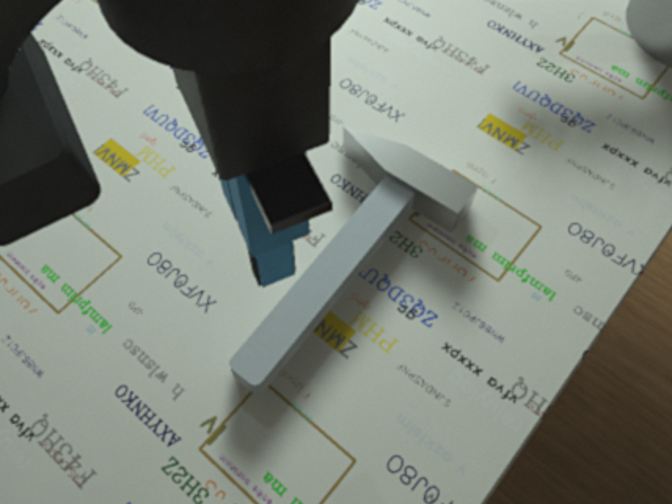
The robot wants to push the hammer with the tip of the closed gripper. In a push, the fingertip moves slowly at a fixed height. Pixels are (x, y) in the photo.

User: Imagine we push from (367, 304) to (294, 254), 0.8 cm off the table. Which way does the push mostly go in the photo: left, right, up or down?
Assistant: left

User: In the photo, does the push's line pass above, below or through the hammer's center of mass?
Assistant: Below it

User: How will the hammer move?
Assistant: It slides, and turns clockwise by about 25° (seen from above).
